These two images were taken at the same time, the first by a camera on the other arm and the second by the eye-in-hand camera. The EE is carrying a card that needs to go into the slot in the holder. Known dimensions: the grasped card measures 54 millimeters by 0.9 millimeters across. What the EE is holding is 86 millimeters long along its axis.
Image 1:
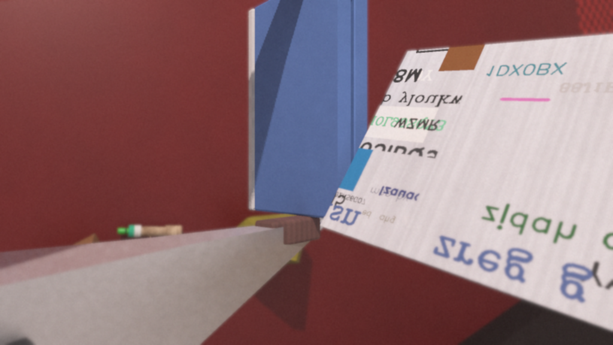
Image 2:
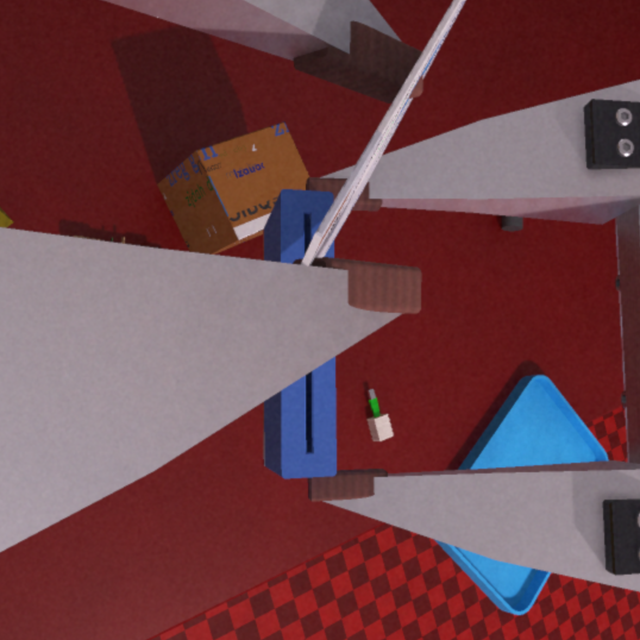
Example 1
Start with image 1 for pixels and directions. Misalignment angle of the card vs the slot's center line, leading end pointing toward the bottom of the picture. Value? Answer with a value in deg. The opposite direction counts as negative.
-9

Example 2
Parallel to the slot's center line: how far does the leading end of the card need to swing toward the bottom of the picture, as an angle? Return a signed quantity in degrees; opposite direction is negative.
9

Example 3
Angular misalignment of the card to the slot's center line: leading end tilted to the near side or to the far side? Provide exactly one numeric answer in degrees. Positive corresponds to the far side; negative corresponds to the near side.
2

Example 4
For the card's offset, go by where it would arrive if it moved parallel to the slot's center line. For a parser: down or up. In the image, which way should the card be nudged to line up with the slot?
up

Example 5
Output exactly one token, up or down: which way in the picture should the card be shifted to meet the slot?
up

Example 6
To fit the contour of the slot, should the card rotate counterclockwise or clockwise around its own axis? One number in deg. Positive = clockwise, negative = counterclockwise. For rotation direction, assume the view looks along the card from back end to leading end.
-30

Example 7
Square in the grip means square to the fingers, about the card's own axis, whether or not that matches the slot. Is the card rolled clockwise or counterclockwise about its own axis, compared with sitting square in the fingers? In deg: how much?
30° clockwise
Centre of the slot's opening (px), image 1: [353, 94]
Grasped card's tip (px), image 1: [367, 133]
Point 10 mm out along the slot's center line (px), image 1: [384, 88]
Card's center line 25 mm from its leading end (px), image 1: [460, 142]
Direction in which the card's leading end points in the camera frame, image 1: [-0.69, -0.16, 0.71]
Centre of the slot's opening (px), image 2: [308, 331]
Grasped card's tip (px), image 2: [306, 283]
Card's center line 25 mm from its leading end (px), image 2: [327, 242]
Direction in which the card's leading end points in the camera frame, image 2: [-0.31, 0.26, 0.91]
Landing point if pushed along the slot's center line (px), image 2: [304, 285]
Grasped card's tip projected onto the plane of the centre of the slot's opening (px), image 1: [355, 134]
